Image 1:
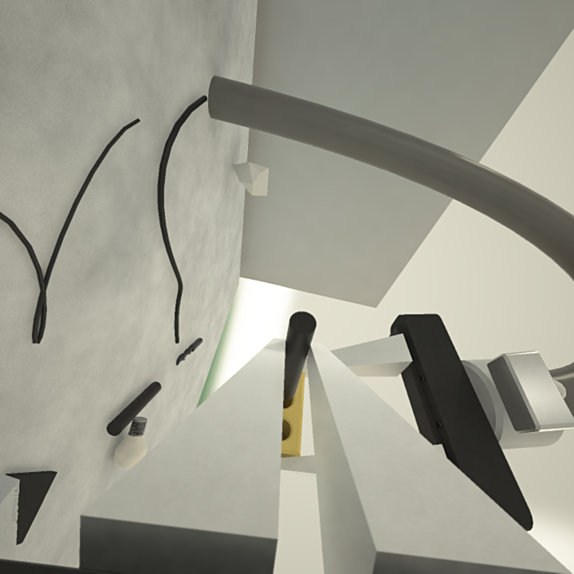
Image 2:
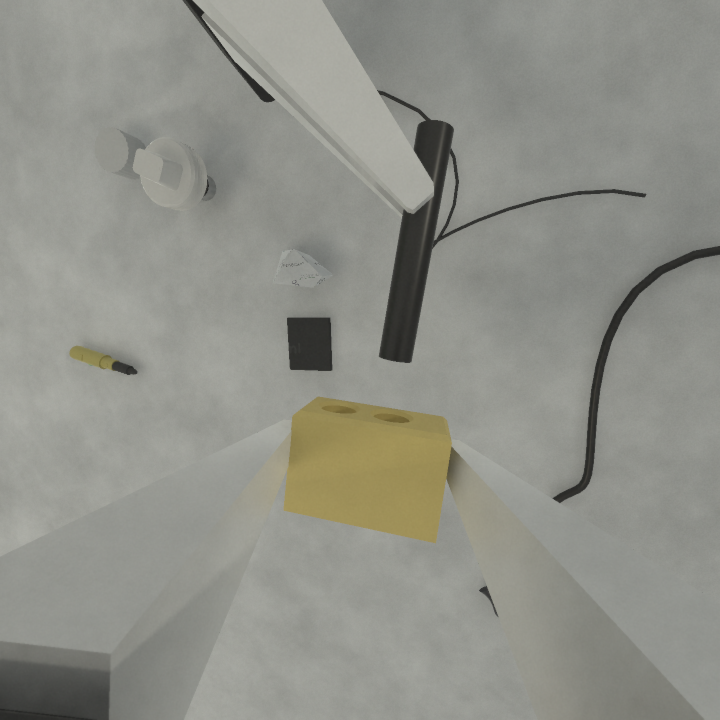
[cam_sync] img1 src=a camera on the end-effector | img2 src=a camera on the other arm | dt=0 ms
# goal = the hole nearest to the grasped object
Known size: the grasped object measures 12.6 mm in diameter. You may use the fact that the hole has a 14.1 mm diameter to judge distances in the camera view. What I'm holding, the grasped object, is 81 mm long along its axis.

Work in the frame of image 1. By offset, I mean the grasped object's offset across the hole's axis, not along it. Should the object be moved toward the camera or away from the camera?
away from the camera
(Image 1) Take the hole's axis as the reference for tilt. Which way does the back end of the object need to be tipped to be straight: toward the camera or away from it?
The back end needs to be tipped toward the camera.
